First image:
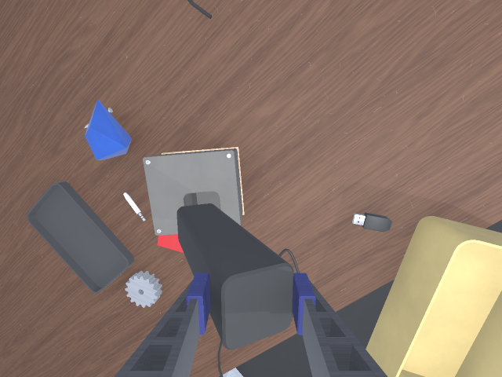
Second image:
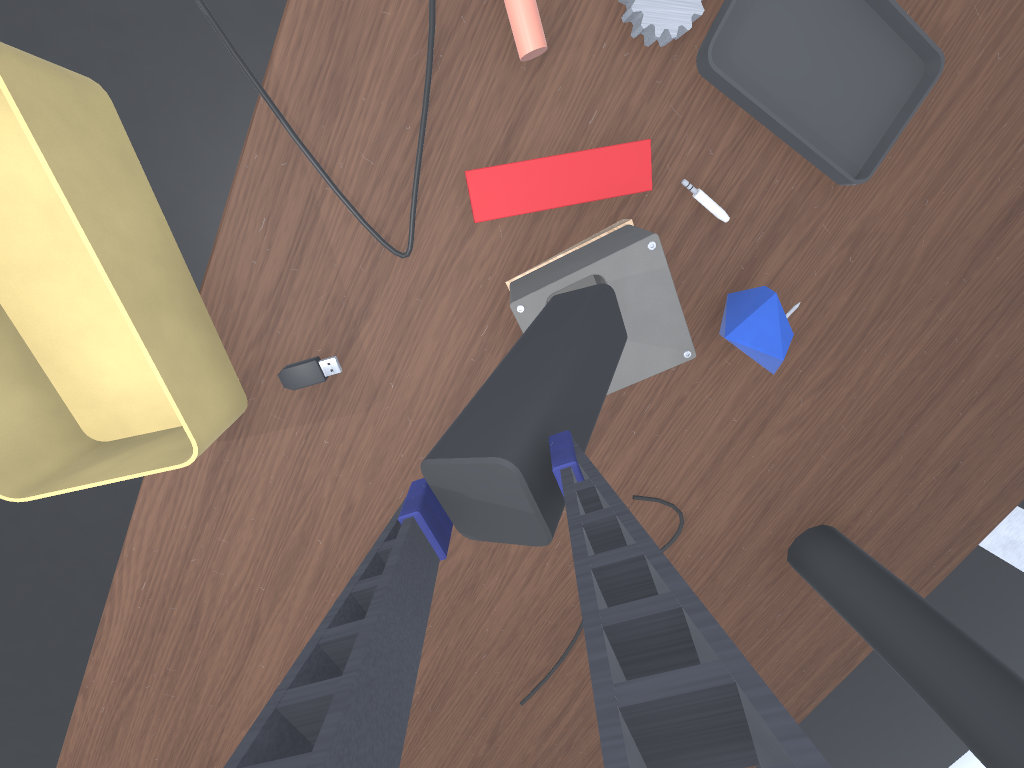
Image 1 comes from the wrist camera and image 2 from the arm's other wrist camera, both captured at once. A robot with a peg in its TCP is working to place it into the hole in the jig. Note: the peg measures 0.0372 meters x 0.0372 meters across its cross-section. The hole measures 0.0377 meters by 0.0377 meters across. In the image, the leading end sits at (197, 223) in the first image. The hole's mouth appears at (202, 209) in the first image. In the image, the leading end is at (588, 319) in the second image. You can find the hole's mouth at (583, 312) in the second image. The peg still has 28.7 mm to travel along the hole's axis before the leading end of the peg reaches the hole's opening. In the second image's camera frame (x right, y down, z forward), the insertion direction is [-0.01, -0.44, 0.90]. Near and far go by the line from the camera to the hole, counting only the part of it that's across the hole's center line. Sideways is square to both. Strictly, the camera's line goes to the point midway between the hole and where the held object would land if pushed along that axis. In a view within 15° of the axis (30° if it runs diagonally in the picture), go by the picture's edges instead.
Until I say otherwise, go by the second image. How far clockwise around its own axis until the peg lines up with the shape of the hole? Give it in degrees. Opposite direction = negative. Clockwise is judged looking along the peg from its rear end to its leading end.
-4.5
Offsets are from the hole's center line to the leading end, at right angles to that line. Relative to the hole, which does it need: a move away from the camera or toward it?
away
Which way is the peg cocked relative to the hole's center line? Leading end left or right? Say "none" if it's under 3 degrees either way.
Right
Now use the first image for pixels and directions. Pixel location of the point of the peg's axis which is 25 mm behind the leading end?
(203, 231)
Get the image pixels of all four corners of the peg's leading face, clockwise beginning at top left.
(177, 207), (214, 203), (215, 237), (179, 243)
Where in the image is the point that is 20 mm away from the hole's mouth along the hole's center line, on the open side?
(198, 215)
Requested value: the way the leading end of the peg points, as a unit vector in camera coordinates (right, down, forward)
[-0.42, -0.16, 0.89]
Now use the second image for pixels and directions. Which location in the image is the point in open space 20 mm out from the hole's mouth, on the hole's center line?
(589, 322)
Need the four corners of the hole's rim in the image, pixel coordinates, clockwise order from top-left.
(543, 299), (601, 271), (623, 326), (567, 351)
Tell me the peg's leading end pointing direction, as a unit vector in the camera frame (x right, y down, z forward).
[0.38, -0.55, 0.74]
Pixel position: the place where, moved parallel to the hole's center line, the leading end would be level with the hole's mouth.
(580, 305)
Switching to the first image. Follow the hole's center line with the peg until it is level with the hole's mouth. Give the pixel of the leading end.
(203, 214)
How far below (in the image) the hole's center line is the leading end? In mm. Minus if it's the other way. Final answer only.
5.0
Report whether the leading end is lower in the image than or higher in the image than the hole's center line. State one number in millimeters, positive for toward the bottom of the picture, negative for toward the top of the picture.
5.0
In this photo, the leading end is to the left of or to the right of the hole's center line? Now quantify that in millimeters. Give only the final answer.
0.8 mm right
